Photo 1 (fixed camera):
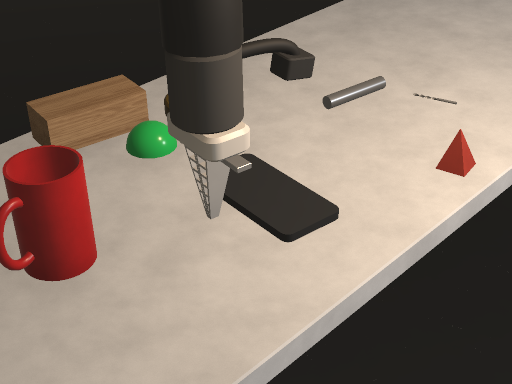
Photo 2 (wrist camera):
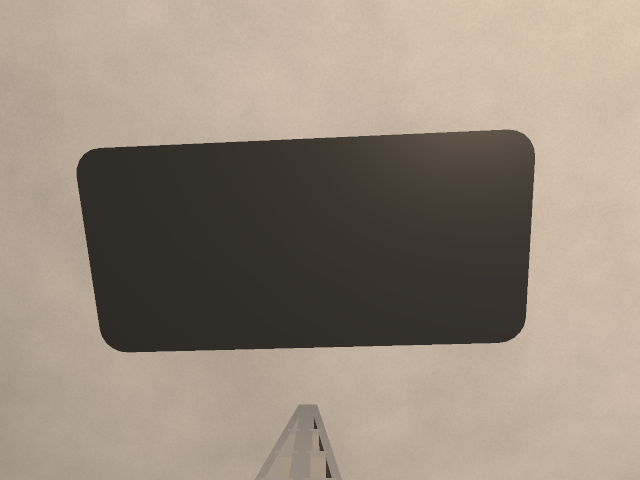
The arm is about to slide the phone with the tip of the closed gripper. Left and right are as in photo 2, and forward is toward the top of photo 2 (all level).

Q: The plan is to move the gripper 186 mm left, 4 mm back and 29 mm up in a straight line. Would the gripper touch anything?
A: No
